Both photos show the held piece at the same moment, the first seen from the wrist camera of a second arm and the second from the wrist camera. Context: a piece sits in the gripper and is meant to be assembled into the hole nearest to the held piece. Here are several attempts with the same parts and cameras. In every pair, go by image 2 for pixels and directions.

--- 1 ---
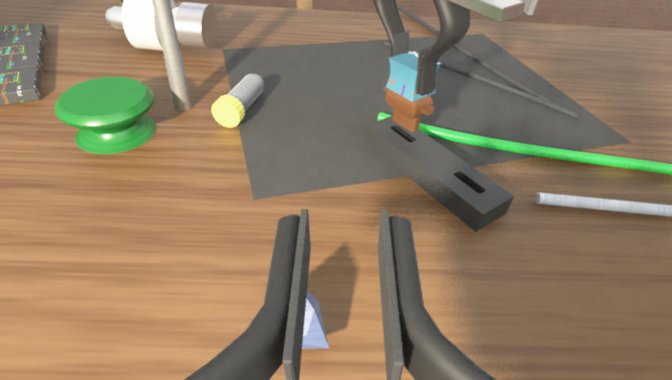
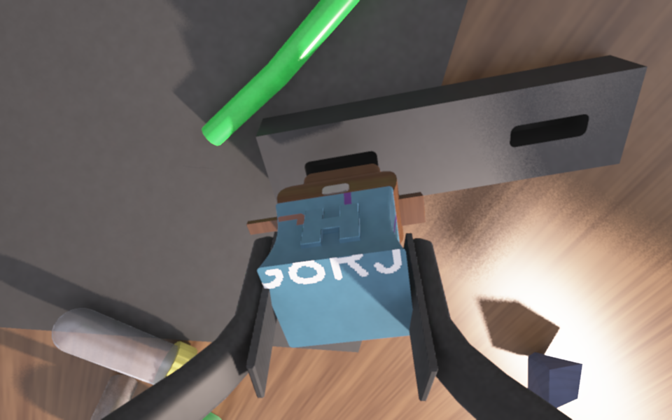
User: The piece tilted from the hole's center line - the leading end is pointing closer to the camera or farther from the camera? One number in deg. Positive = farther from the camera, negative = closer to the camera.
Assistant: -0.2
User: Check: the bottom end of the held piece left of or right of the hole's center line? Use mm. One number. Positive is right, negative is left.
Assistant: 0
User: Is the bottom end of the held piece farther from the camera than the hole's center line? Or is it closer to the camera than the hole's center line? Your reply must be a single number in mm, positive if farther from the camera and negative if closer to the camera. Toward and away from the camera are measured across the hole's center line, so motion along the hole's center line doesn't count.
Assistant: 0
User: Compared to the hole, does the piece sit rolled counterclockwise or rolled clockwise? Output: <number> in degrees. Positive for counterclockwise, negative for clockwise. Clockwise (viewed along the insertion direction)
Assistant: +1.3
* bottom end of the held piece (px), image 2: [342, 178]
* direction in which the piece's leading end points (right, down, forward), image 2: [0.02, -0.56, 0.83]

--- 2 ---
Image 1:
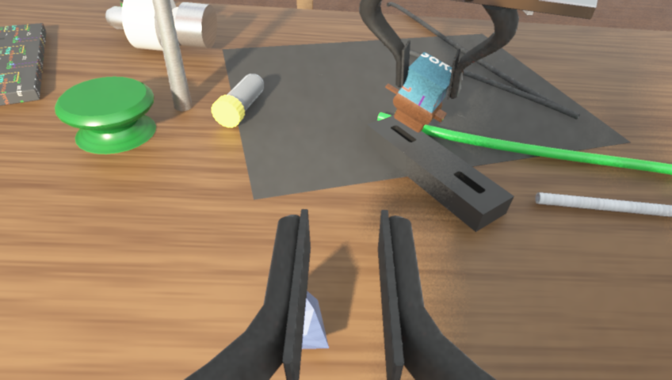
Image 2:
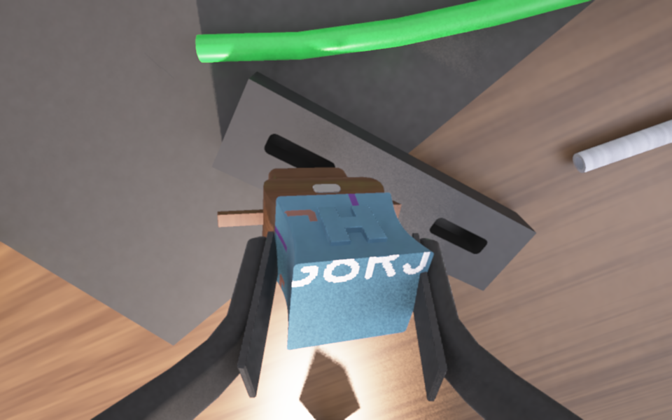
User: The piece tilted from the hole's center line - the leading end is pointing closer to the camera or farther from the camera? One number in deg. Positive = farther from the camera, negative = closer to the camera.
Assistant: -5.9
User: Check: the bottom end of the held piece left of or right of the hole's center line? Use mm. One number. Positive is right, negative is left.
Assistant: +2
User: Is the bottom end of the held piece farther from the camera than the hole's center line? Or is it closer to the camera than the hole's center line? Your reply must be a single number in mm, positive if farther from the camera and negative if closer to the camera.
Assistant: +1
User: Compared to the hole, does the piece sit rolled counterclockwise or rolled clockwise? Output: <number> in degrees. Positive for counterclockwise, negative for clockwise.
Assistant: +22.4
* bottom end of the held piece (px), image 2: [306, 177]
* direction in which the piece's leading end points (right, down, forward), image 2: [-0.27, -0.57, 0.78]

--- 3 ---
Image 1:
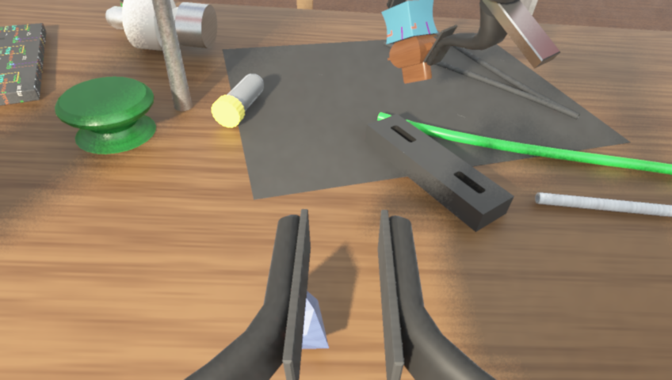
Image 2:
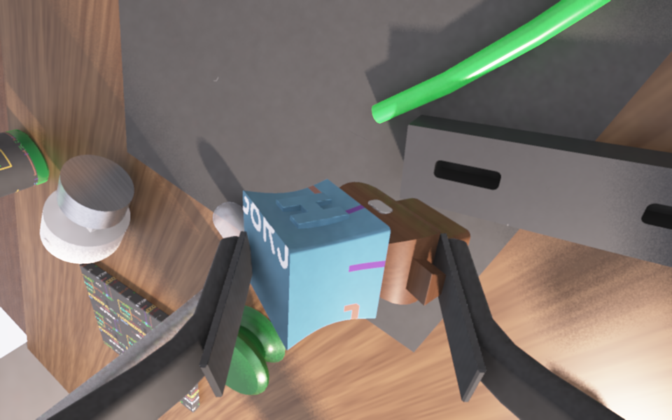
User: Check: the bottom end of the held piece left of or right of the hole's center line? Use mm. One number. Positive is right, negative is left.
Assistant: 0
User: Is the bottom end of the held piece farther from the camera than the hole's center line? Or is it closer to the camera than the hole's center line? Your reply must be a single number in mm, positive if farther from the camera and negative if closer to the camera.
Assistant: -3
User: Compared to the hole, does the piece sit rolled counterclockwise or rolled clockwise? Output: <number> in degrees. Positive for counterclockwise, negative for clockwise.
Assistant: -0.4
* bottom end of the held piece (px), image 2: [438, 223]
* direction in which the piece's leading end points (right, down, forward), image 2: [0.87, -0.16, 0.47]

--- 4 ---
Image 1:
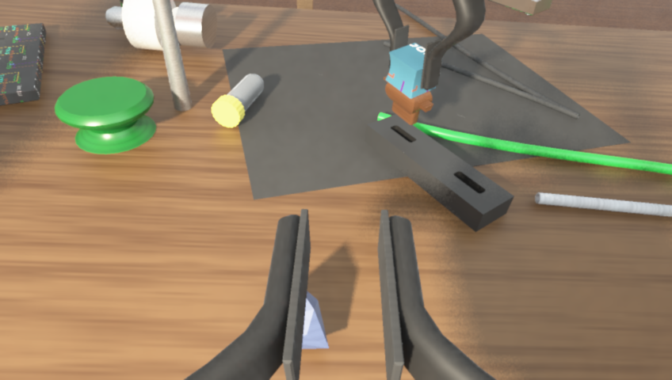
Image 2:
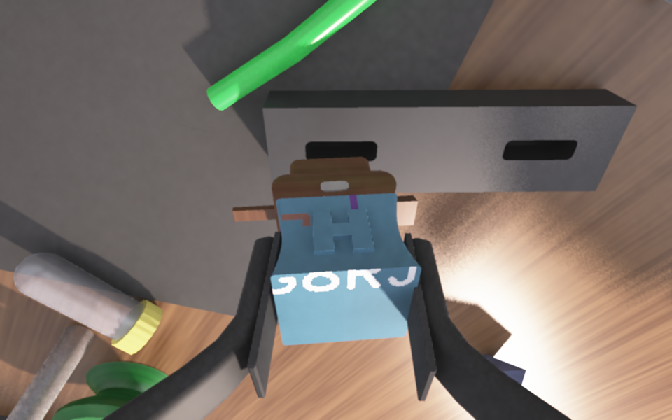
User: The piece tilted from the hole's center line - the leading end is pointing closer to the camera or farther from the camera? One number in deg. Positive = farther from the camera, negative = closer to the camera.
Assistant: -4.8
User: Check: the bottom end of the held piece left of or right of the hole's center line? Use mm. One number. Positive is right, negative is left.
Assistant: -3
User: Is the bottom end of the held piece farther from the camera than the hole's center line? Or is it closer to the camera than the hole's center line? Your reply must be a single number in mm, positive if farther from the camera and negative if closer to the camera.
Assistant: -1
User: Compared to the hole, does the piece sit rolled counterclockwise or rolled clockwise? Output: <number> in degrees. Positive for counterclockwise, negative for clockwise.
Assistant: 0.0
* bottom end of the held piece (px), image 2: [329, 167]
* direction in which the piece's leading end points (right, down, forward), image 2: [-0.08, -0.65, 0.75]

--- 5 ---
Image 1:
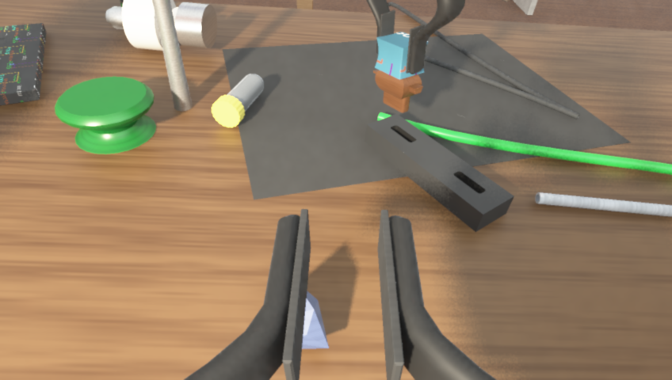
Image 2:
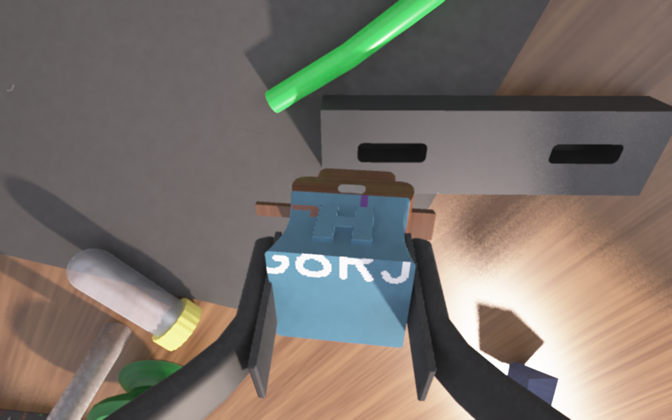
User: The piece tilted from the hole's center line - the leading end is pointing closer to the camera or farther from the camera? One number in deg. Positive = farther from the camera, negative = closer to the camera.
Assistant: +1.4
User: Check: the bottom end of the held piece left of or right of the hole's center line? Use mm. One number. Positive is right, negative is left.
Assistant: -11
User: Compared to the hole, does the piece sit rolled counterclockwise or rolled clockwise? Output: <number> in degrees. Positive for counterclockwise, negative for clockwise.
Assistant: 0.0
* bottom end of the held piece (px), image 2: [357, 179]
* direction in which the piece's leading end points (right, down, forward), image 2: [0.12, -0.55, 0.82]

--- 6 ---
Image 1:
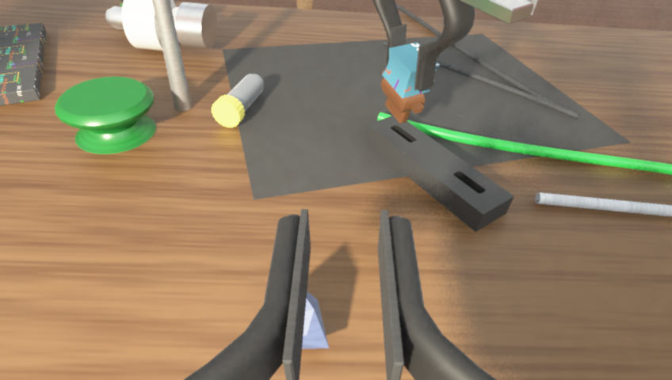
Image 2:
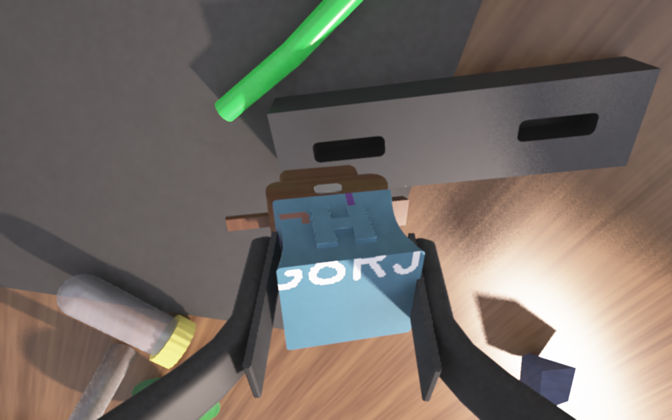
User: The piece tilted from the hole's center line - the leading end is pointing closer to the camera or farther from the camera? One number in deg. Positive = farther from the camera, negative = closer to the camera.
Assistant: -0.6
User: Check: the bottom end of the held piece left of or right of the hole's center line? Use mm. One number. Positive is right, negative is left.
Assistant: -8
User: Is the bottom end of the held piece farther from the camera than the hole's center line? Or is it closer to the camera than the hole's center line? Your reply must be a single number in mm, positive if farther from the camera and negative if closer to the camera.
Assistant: +3
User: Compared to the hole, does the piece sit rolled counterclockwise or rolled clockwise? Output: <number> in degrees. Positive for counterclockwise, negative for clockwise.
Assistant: -6.9
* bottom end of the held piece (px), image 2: [317, 176]
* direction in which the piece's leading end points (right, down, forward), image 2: [-0.17, -0.57, 0.80]
